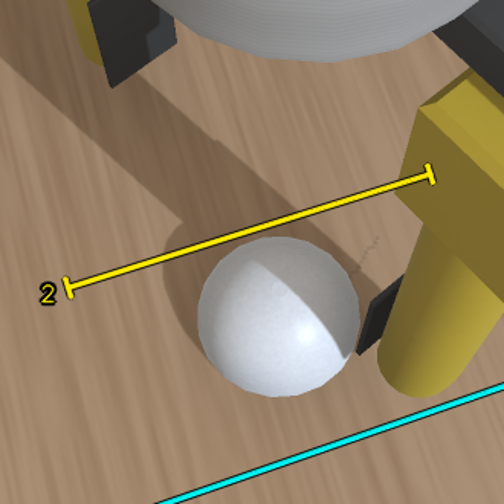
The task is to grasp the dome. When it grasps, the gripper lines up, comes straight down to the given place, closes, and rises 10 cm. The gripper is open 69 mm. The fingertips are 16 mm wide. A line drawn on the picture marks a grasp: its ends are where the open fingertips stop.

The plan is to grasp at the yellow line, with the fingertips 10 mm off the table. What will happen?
It slips out of the fingers as they lift.
